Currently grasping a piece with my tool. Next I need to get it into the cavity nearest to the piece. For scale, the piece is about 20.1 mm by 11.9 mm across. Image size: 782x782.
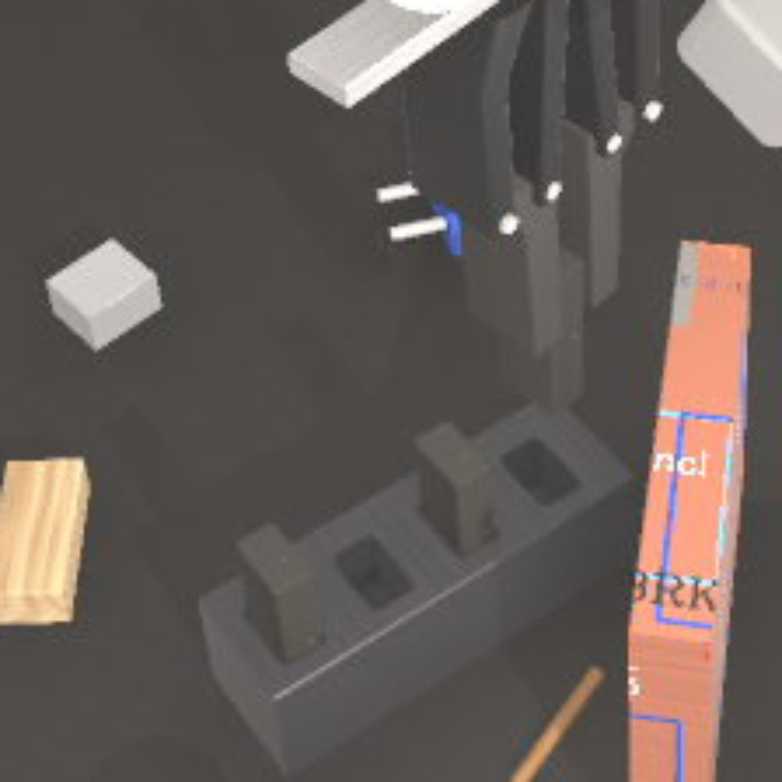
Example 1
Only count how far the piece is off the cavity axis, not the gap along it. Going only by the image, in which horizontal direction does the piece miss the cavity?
Rightward

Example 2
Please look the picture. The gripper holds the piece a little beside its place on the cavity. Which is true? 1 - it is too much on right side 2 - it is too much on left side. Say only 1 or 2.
1

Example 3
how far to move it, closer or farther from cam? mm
farther, 6.7 mm

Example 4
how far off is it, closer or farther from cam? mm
closer, 6.7 mm

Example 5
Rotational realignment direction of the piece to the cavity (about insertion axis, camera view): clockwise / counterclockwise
clockwise

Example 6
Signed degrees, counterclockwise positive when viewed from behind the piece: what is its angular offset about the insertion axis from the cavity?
+11

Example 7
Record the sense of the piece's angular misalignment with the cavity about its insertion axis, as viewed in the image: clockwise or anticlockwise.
anticlockwise
